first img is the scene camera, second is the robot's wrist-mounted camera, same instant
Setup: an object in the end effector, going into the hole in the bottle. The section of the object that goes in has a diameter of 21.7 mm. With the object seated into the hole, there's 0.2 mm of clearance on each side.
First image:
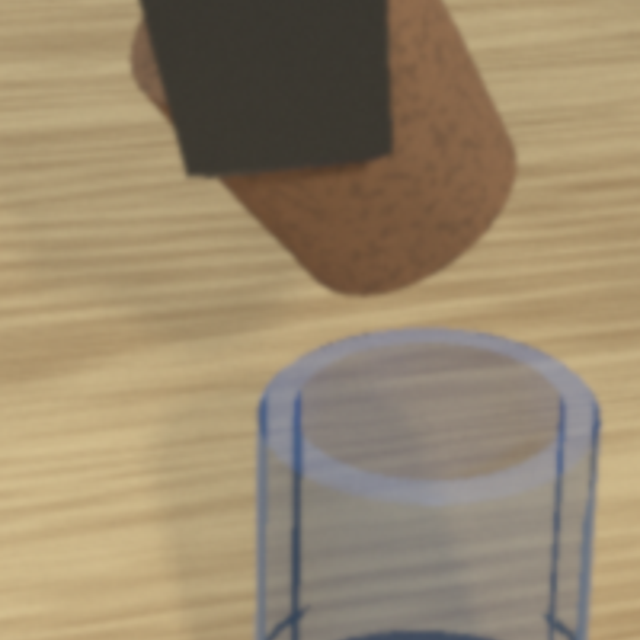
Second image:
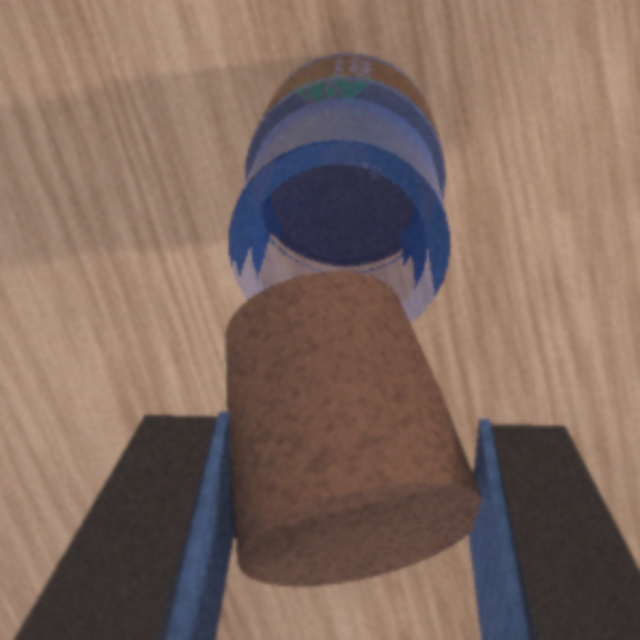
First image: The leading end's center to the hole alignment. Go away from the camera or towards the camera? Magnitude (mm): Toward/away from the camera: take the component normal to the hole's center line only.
towards, 2.0 mm
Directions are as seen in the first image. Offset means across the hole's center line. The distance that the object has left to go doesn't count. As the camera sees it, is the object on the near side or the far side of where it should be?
the far side
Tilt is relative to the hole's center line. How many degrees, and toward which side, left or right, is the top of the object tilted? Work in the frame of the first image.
29 degrees, left
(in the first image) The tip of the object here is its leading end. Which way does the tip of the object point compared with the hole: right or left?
Right
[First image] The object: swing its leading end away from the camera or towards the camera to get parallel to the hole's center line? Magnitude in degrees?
towards, 17°
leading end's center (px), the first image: [409, 203]
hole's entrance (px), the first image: [430, 408]
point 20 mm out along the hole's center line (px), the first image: [437, 184]
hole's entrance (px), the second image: [338, 249]
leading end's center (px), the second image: [314, 326]
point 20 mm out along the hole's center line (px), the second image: [332, 320]
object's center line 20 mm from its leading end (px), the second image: [354, 502]
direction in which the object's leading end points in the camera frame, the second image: [-0.20, -0.77, 0.61]
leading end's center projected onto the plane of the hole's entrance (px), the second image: [322, 264]
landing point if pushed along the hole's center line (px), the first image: [403, 395]
